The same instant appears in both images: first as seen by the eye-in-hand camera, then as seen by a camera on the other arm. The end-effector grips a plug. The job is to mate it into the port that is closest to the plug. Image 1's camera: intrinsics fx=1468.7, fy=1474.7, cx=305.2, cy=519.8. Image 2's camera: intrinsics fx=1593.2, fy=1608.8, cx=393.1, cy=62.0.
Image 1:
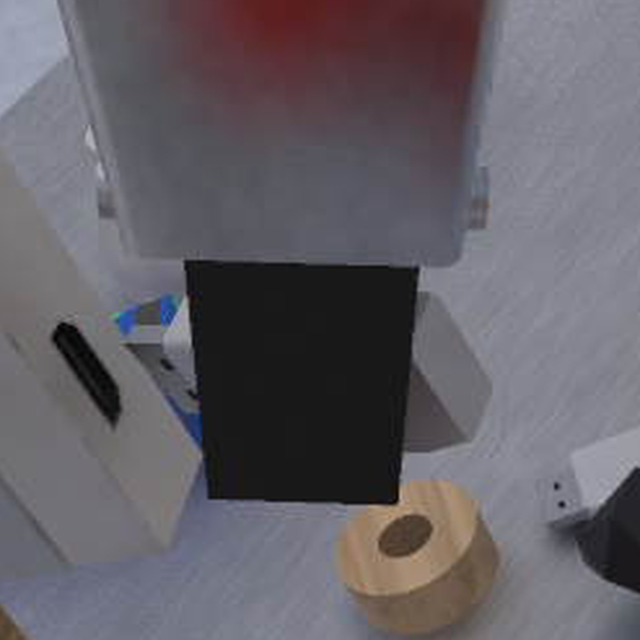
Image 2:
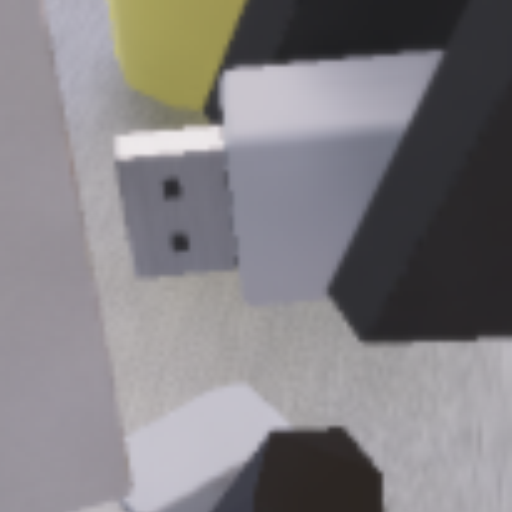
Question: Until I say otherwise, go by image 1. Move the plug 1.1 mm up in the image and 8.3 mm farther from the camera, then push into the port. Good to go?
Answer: Not yet. That move goes the wrong way. Tilt the plug's back end 9° up in the image and 11° farther from the camera, pivoting on its tip. Turn it 9° clockwise, as seen from its back end. Move the plug 1.1 mm up in the image and 8.3 mm closer to the camera. Then slide it straight in.
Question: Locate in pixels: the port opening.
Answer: (89, 370)
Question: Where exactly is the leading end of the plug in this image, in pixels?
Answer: (161, 364)
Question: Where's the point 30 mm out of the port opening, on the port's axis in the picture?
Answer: (312, 324)
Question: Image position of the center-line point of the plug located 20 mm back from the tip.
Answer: (291, 367)
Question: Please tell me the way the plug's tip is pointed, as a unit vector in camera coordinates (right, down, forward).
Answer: [-0.80, -0.08, 0.59]
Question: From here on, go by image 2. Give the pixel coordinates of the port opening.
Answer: (71, 197)
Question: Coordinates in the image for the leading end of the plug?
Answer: (124, 202)
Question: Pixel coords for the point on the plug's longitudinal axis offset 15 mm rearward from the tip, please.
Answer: (302, 184)
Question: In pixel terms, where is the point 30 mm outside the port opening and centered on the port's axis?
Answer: (427, 107)
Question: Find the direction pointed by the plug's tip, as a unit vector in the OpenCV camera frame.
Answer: [-0.99, 0.09, -0.08]
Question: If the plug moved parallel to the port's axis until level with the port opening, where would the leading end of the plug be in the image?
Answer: (68, 216)
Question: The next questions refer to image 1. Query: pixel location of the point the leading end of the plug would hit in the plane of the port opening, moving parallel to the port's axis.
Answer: (129, 371)
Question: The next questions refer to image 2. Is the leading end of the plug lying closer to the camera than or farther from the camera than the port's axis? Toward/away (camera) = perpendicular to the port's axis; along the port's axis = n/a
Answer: farther
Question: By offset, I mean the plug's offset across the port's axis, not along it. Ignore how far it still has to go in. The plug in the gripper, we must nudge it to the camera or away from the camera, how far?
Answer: To the camera, 8.3 mm.
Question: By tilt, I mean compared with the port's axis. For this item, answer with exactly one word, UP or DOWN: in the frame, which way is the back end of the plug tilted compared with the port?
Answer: DOWN
